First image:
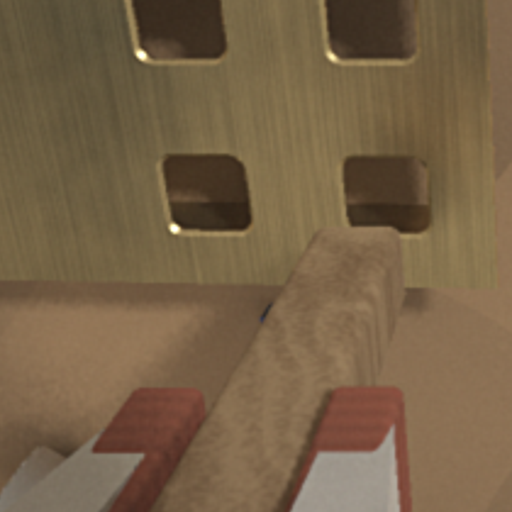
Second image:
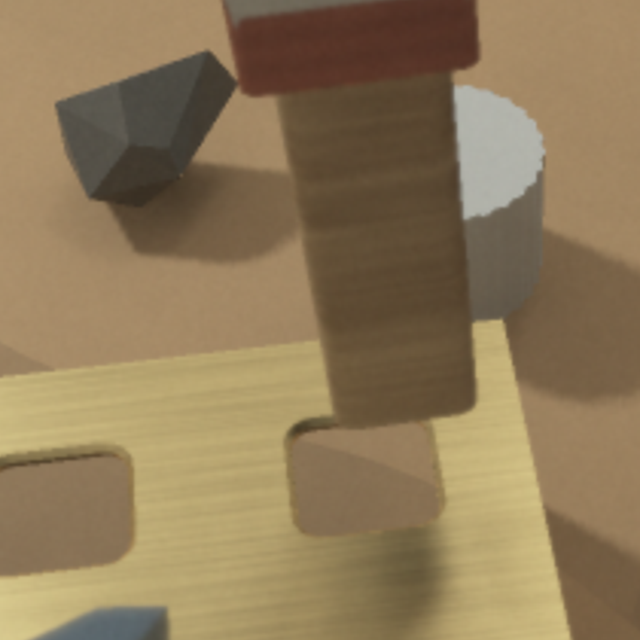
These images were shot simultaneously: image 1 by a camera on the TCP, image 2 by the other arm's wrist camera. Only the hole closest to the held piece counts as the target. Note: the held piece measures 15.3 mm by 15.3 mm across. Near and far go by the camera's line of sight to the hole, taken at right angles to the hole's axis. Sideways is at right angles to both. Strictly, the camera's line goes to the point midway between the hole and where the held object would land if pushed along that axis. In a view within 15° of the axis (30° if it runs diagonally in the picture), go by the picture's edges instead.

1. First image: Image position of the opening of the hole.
(385, 197)
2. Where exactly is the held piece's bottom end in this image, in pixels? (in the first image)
(359, 266)
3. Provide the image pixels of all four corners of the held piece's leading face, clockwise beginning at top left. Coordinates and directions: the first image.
(312, 227), (400, 226), (406, 305), (320, 305)
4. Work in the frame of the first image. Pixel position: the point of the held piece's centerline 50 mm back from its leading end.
(272, 463)
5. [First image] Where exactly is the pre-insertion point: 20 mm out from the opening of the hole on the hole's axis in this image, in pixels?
(358, 248)
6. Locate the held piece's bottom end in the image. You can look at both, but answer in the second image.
(399, 370)
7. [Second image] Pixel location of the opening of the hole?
(363, 470)
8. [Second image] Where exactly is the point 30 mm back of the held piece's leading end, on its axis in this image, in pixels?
(370, 143)
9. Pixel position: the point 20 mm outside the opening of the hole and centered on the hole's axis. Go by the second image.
(351, 354)
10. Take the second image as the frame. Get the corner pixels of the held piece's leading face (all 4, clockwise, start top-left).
(322, 330), (460, 310), (480, 412), (335, 433)
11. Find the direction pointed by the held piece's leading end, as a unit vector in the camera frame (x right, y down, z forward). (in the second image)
[0.05, 0.59, 0.80]
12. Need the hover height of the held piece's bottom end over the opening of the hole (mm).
17.5 mm
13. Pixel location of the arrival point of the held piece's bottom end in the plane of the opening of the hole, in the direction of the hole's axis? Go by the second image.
(407, 470)
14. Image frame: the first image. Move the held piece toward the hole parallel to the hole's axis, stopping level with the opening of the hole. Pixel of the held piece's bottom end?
(383, 221)
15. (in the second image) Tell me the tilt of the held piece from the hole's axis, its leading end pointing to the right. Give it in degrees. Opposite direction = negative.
2.2
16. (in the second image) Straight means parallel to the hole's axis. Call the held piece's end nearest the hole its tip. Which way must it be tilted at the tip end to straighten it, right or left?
left
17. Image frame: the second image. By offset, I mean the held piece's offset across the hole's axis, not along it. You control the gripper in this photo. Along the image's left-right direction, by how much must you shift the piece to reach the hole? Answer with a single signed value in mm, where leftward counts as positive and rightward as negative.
+5.0 mm
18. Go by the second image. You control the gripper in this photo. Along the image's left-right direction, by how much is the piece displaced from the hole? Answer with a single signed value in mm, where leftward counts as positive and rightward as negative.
-5.0 mm
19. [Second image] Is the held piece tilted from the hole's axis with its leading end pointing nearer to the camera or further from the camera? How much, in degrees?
nearer, 2.7°
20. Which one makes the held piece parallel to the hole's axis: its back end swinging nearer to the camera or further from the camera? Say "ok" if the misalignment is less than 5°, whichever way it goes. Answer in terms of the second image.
ok
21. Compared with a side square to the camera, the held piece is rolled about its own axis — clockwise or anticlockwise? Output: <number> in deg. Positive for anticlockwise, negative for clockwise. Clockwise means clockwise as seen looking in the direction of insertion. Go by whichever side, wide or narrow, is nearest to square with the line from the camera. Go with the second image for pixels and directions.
1.3
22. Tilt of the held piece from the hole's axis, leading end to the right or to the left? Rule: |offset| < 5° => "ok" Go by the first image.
ok
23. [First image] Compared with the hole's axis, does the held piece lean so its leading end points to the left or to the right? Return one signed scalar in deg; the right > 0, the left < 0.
-1.5
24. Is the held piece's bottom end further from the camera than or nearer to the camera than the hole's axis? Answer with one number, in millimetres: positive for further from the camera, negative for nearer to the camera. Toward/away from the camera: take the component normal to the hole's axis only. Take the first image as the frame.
4.7
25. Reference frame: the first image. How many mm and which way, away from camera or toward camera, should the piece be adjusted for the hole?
4.7 mm toward the camera.
